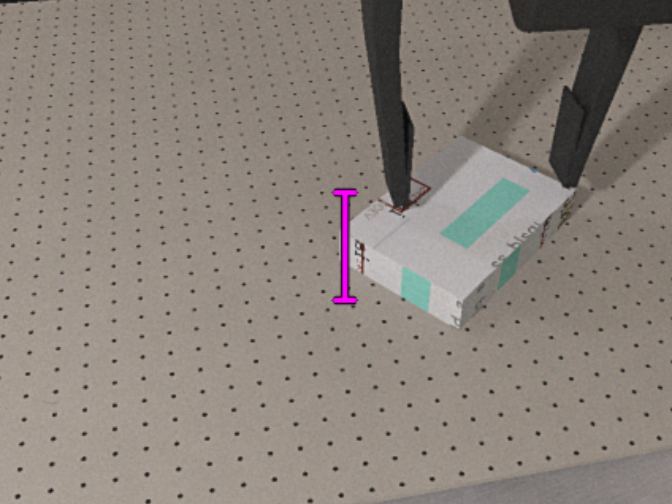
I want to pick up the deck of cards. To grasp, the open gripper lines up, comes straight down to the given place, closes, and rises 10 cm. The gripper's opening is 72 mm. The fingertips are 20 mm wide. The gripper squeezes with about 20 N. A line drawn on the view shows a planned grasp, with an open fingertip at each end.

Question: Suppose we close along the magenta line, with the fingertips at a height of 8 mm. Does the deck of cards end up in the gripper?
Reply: No.
